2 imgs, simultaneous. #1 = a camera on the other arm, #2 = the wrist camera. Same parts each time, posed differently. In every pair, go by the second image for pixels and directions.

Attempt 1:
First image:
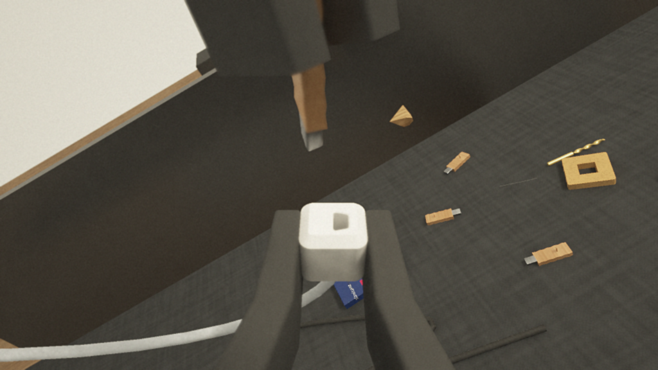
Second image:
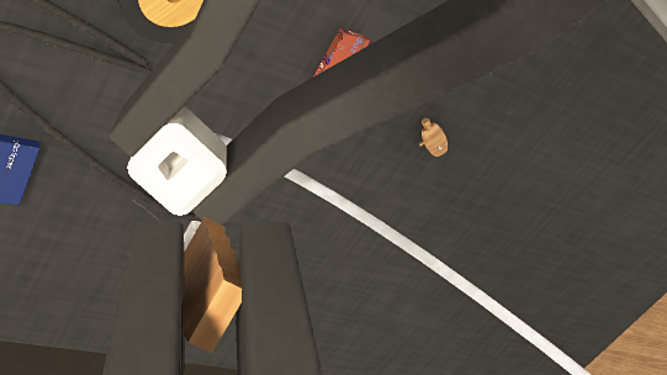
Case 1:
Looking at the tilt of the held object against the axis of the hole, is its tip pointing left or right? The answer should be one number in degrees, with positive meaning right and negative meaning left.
-7

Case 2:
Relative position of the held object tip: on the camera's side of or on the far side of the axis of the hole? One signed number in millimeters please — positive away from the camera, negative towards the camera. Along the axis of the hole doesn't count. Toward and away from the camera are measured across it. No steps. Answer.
2
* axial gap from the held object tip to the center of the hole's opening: 26 mm

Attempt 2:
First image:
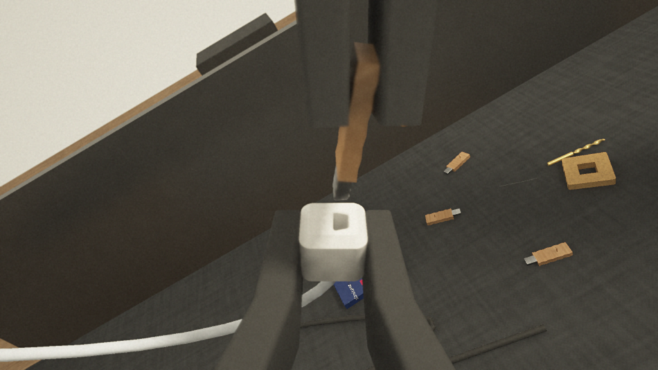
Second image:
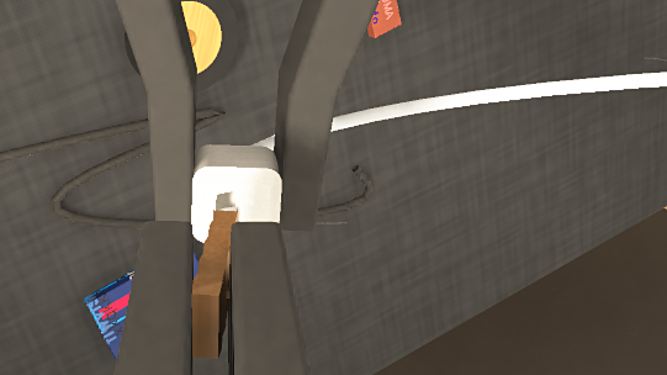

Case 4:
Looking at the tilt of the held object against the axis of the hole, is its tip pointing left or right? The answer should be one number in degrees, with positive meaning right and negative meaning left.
7

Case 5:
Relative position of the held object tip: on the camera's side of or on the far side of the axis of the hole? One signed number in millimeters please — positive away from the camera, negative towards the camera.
-2
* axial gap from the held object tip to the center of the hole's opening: 12 mm
